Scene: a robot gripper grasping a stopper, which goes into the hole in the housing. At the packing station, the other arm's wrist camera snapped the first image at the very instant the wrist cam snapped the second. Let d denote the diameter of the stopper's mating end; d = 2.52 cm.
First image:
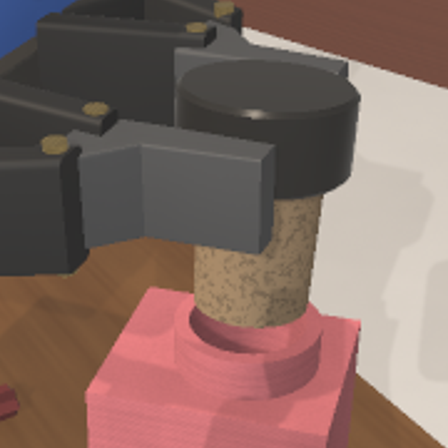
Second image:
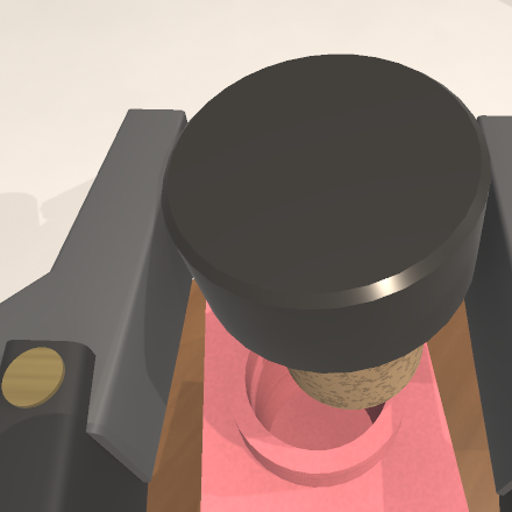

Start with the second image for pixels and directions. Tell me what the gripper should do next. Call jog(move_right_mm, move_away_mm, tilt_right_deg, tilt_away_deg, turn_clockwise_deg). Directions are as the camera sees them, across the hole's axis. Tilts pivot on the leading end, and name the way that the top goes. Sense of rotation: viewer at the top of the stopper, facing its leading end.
jog(-5.9, -2.5, 5, 0, 0)
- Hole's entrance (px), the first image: (247, 320)
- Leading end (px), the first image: (250, 300)
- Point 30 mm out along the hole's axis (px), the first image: (253, 197)
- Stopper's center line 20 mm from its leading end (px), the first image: (257, 212)
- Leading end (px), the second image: (351, 335)
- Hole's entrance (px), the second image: (317, 370)
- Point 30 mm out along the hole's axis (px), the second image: (311, 289)
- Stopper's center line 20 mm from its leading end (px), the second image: (341, 275)
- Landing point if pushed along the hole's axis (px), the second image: (350, 357)
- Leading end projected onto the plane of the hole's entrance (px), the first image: (249, 336)
